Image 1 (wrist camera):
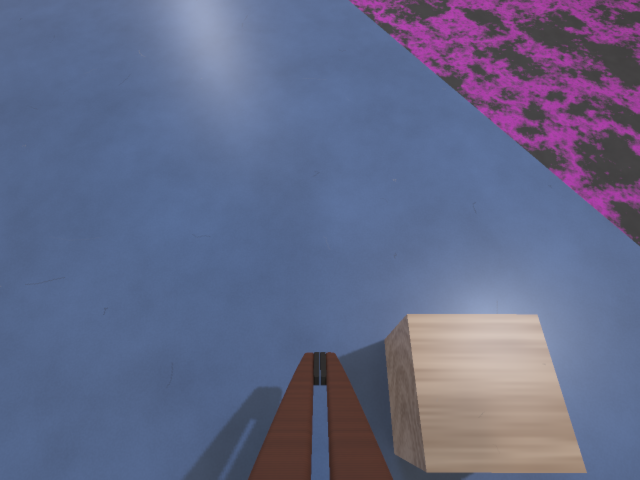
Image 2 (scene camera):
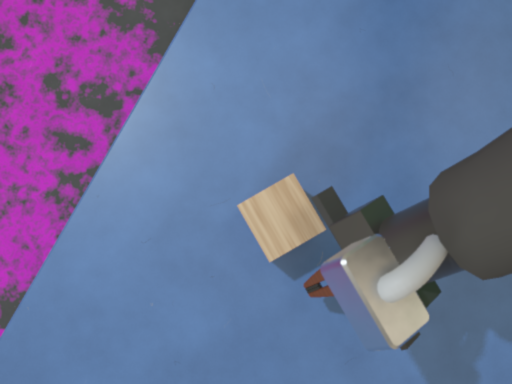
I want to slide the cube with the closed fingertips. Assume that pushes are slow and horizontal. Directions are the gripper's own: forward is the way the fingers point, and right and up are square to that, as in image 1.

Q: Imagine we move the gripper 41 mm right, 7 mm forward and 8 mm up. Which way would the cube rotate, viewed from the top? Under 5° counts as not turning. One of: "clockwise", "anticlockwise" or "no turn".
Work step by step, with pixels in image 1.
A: The push goes from (319, 356) to (428, 326).
In image 1, it goes mostly right.
The center of mass is at (460, 389). Projected to the push's height, it's at (479, 386).
The push's line passes above the center of mass.
Pushing right, above the center of mass, turns it clockwise.
Answer: clockwise

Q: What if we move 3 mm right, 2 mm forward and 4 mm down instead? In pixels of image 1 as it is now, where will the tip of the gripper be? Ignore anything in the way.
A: (327, 362)

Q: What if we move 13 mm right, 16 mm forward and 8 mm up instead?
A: (352, 317)
